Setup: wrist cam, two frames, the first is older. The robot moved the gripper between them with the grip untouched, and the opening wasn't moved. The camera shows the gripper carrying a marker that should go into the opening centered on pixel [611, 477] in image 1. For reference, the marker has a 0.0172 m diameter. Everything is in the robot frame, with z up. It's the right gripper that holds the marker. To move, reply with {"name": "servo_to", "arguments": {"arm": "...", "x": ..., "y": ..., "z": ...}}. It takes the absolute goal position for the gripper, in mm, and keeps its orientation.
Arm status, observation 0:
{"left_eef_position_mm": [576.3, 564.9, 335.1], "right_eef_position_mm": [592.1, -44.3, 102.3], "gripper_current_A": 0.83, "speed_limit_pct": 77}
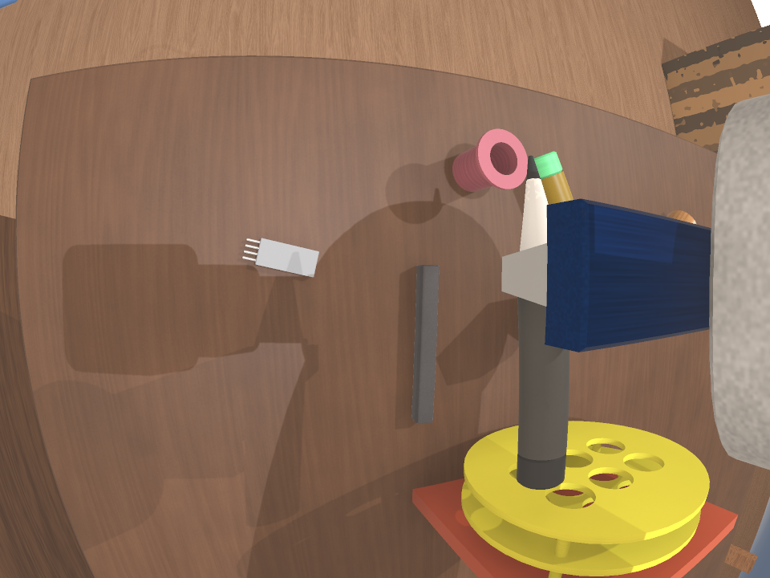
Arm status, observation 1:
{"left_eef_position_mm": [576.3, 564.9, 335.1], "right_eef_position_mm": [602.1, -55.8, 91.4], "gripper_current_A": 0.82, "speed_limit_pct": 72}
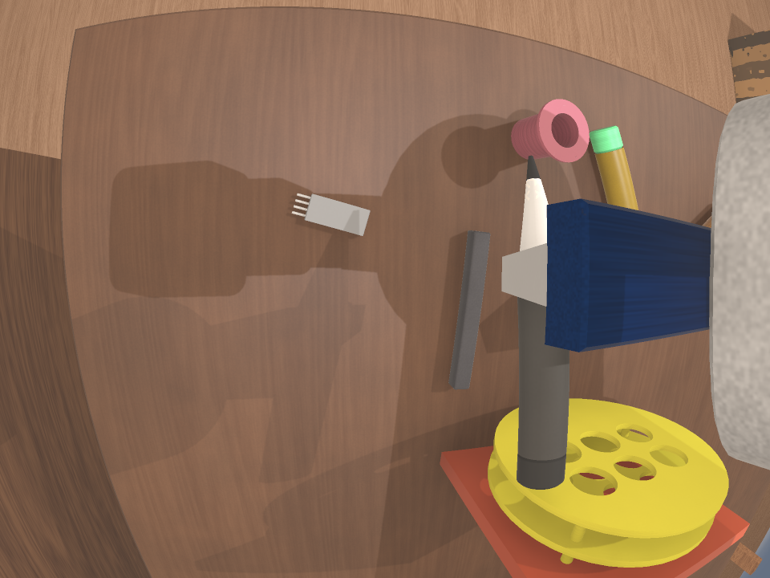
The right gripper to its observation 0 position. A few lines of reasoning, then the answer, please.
Now at [602.1, -55.8, 91.4]
Move by [-10.0, 11.5, 10.9]
x: 602.1 - 10.0 = 592.1
y: -55.8 + 11.5 = -44.3
z: 91.4 + 10.9 = 102.3
=> {"name": "servo_to", "arguments": {"arm": "right", "x": 592.1, "y": -44.3, "z": 102.3}}
